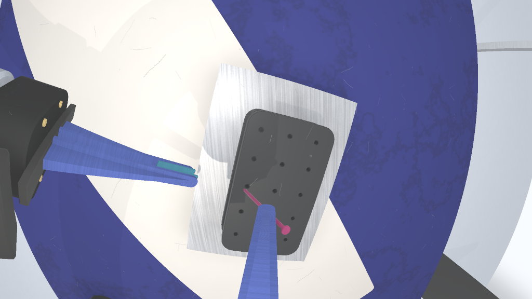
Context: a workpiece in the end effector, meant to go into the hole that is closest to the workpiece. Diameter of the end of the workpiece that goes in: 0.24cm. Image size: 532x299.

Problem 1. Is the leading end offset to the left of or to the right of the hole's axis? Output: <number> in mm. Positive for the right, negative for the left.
-3.2
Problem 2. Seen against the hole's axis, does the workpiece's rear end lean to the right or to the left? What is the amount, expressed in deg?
16° right
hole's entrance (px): [247, 186]
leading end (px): [243, 188]
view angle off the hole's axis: 23°
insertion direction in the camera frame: [-0.17, -0.23, 0.96]
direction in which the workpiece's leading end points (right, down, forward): [-0.44, -0.21, 0.88]
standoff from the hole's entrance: 0.2 mm
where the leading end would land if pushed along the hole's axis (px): [243, 188]
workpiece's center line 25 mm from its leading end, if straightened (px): [246, 203]
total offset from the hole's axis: 3.3 mm
